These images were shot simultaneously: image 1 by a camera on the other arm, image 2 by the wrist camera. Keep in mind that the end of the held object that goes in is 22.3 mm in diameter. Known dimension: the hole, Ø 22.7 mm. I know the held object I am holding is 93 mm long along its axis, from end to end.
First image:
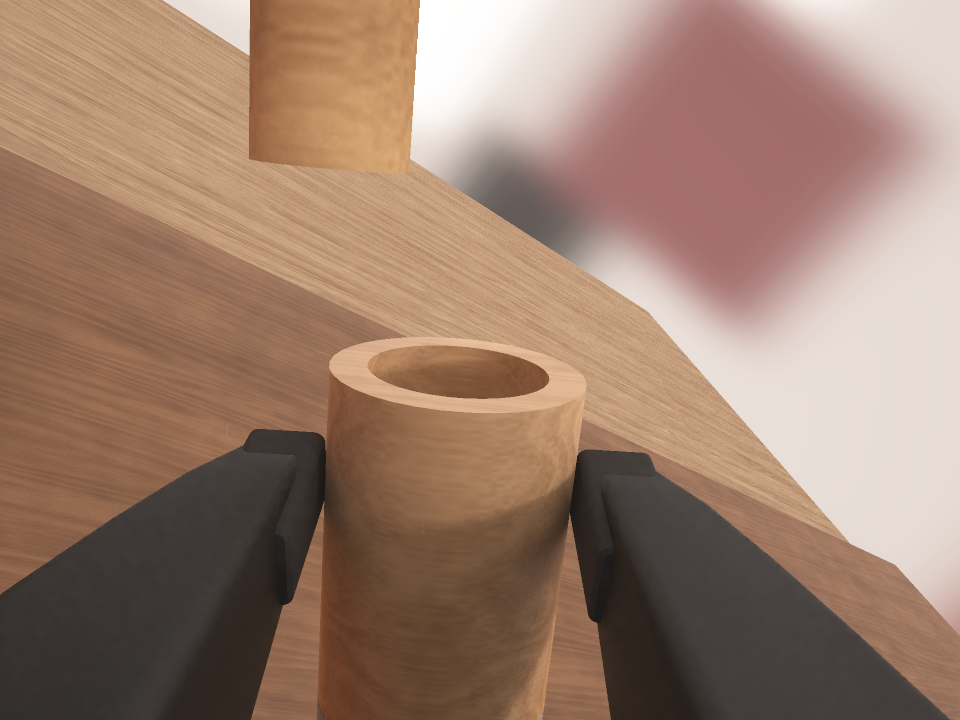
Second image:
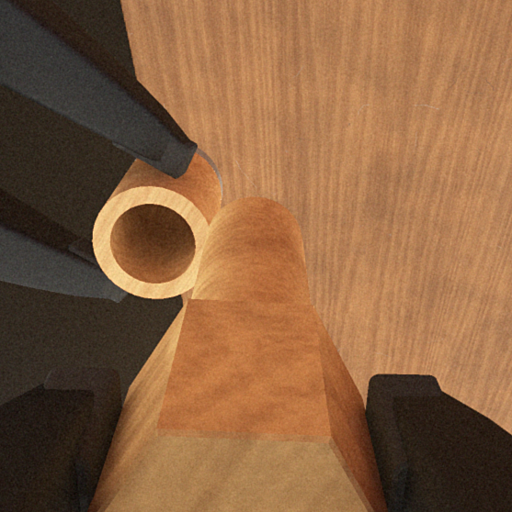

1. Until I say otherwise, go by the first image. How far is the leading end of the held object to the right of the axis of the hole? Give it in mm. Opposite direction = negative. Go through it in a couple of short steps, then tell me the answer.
Tip at (330, 165), hole at (458, 369)
Gap along the axis ≈ 22.7 mm
Pushed straight in, it lands at (325, 320)
Its miss has a component of 134.7 px to the left
Scale that way ≈ 7.32 px/mm
Offset = 134.7 / 7.32 = 18.4 mm
So: -18.4
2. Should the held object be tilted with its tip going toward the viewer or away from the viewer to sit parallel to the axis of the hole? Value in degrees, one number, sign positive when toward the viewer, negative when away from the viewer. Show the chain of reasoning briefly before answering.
If it were straight, the held object would be seen about 88° from end-on
It's seen about 88° from end-on
Its rear end leans 88 - 88 = 0°
So: 0
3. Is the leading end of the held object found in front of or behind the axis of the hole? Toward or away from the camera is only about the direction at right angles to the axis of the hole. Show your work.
The first image: tip at (330, 165), hole at (458, 369)
The second image: tip at (254, 243), hole at (152, 244)
Let g be the gap along the axis, d the offset away from the first image's camera, and s the offset to the right in the first image
s ≈ -18.4 mm
In the first image it looks 27.4 mm out along the axis: 0.96 g + 0.28 d + 0.03 s = 27.4
In the second image it looks 21.3 mm across the axis (right is positive): 1.0 d + 0.04 s = 21.3
Solving: g = 22.7 mm, d = 22.0 mm
So: behind
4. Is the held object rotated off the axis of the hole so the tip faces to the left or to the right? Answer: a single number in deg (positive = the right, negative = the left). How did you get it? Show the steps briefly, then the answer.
Tip at (330, 165)
10 mm back along its center line: (333, 91)
If it were straight, that would be at (333, 91)
The difference has a component of 0.3 px to the right
At about 7.35 px/mm, that's 0.3 / 7.35 = 0.0 mm
Its rear end leans asin(0.0 / 10) = 0° that way
So: 0
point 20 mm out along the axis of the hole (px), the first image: (472, 206)
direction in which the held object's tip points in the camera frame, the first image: [-0.09, 0.96, 0.27]
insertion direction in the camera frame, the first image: [-0.09, 0.96, 0.26]
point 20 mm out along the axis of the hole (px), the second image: (141, 274)
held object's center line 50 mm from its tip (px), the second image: (248, 349)
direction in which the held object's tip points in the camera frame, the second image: [-0.01, -0.44, 0.90]
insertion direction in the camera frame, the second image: [-0.02, -0.44, 0.90]
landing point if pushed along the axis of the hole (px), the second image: (255, 212)
